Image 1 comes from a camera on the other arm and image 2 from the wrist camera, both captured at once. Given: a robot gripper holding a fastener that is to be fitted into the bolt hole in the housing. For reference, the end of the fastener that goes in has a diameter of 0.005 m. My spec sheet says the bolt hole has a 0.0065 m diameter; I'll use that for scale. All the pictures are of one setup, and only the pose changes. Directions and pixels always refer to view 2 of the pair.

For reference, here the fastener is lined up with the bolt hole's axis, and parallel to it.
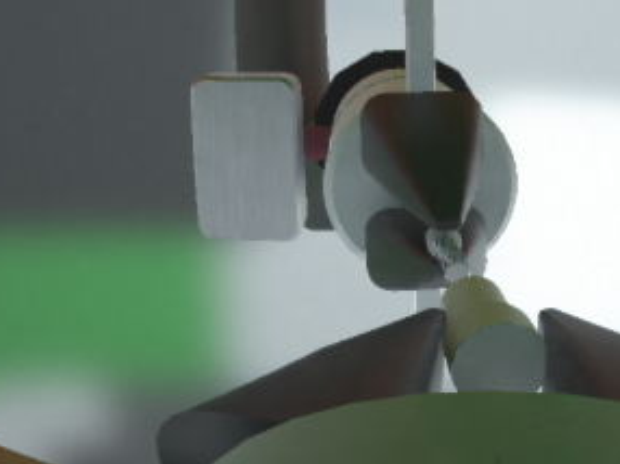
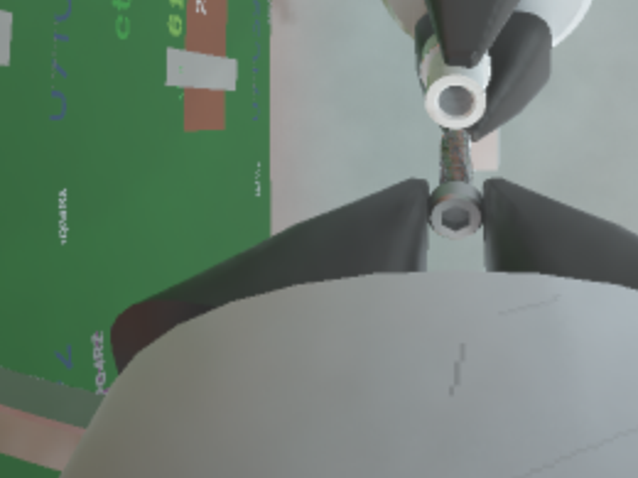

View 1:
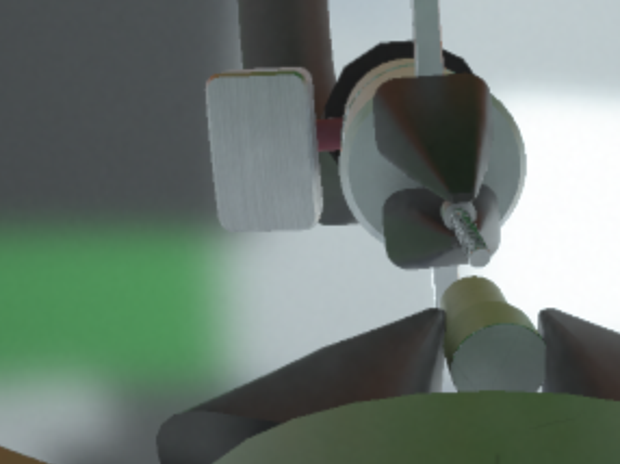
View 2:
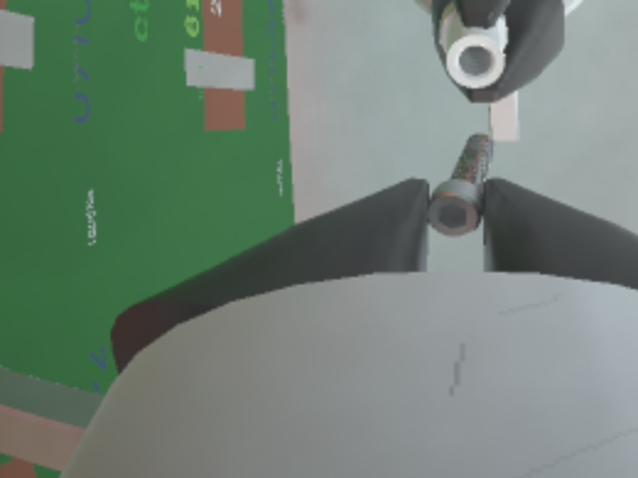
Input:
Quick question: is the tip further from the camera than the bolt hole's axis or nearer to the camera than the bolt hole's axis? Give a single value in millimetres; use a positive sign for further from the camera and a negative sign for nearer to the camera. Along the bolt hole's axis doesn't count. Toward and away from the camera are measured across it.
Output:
5.8

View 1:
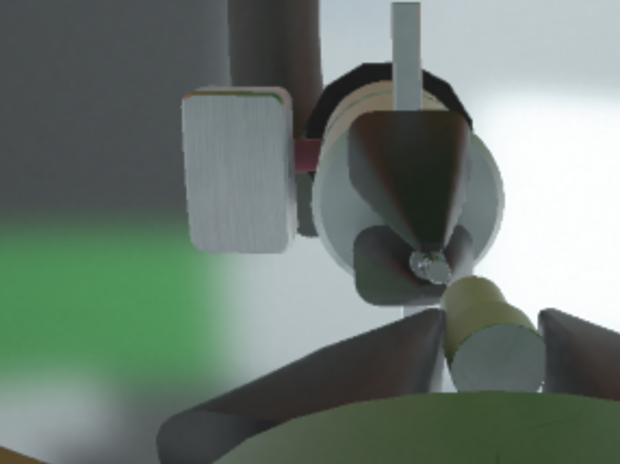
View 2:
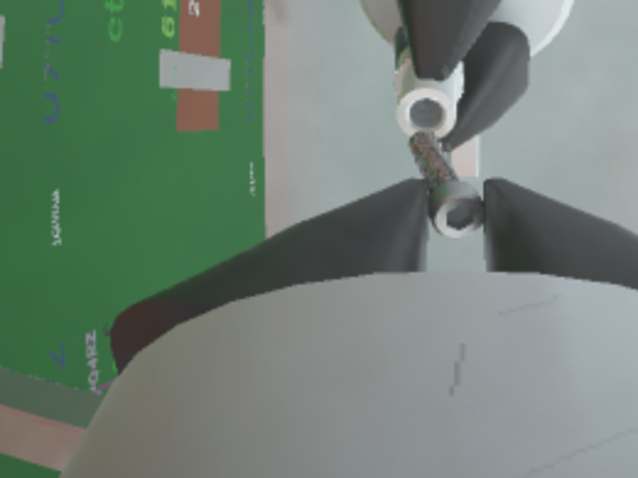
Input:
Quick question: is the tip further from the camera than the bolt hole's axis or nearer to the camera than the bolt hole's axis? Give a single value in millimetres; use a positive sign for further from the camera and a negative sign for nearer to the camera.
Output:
-3.5

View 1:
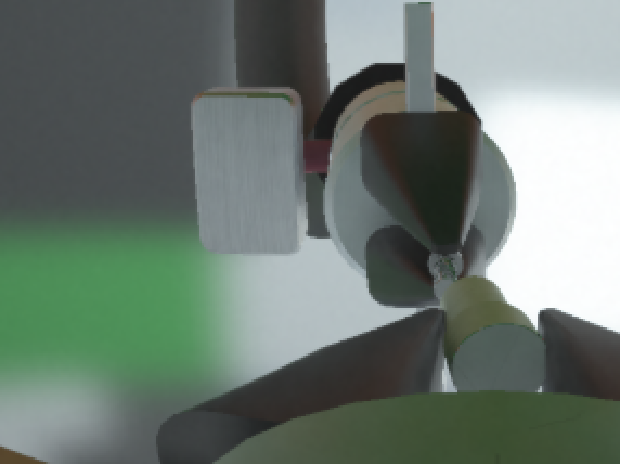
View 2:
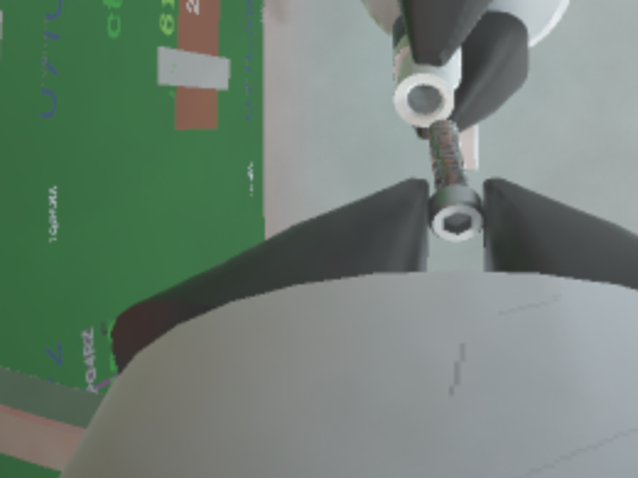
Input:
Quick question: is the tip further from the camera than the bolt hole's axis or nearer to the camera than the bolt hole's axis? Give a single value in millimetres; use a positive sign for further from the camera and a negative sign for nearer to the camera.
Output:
-2.5
